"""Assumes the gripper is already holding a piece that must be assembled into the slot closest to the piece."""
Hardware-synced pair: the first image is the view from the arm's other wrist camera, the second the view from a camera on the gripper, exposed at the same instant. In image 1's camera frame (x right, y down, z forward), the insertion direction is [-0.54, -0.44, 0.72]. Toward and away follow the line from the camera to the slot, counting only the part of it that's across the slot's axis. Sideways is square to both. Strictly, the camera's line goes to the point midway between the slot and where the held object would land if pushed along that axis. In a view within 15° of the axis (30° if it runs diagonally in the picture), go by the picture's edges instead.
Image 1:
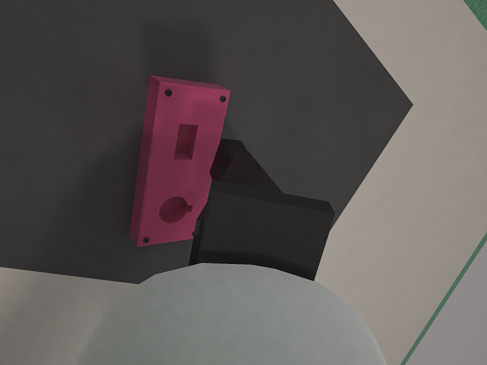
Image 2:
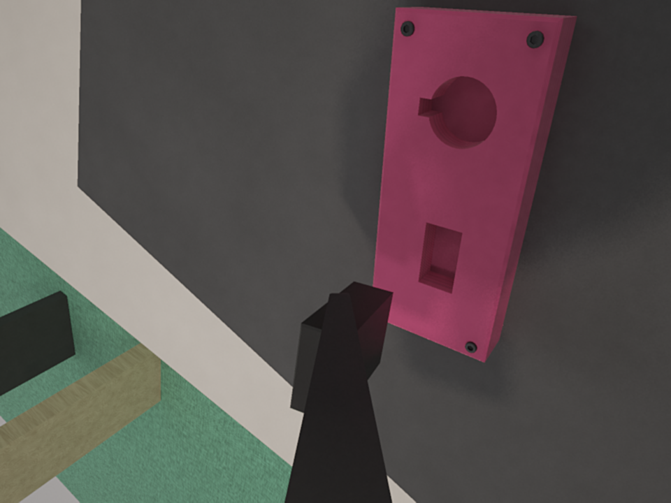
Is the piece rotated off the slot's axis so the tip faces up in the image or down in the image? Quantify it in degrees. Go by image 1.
Up, 17°
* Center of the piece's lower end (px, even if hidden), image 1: [224, 156]
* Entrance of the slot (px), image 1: [185, 142]
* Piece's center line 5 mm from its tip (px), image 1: [227, 161]
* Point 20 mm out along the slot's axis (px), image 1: [199, 154]
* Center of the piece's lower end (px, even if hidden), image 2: [367, 321]
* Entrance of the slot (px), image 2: [439, 258]
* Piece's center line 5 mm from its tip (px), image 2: [362, 327]
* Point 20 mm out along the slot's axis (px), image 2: [413, 282]
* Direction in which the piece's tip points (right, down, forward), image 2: [0.38, -0.22, 0.90]
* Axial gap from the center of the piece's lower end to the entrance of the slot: 39.2 mm
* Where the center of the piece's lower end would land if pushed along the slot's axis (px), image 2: [423, 270]
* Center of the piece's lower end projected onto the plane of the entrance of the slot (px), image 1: [194, 133]
